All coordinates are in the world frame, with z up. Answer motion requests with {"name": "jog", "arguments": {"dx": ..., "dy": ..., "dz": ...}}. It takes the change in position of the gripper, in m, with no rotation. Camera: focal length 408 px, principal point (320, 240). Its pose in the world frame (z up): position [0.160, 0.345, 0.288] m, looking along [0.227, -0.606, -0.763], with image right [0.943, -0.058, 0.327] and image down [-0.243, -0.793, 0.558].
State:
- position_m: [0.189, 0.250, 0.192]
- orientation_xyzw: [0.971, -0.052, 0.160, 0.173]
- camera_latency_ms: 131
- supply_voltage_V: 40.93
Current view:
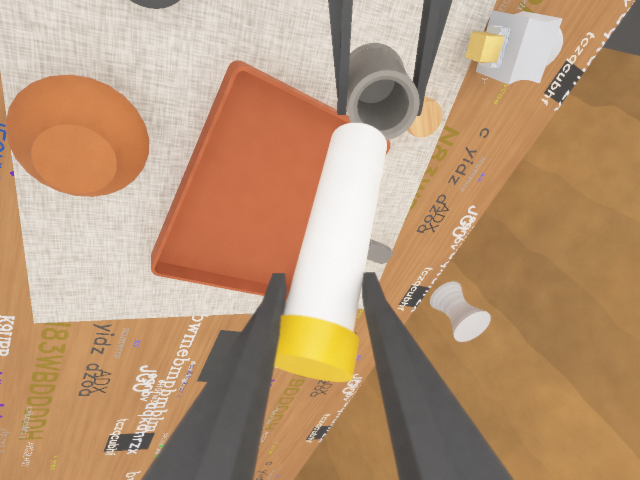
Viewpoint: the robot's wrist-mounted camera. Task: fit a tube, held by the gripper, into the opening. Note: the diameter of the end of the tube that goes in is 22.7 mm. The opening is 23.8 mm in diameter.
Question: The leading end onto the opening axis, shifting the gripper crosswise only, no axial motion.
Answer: {"name": "jog", "arguments": {"dx": 0.013, "dy": 0.003, "dz": 0.004}}
